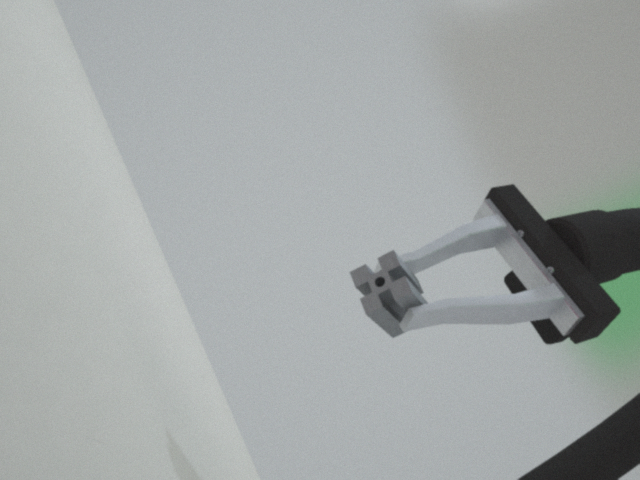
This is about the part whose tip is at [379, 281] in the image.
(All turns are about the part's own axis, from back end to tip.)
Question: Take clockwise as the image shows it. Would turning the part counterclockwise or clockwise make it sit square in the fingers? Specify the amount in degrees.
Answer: 9° counterclockwise
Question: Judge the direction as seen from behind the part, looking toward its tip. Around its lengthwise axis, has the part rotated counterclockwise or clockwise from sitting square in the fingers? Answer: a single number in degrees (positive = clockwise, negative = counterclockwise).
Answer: -9
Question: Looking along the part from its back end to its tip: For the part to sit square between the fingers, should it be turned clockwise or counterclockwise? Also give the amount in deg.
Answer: 9° clockwise
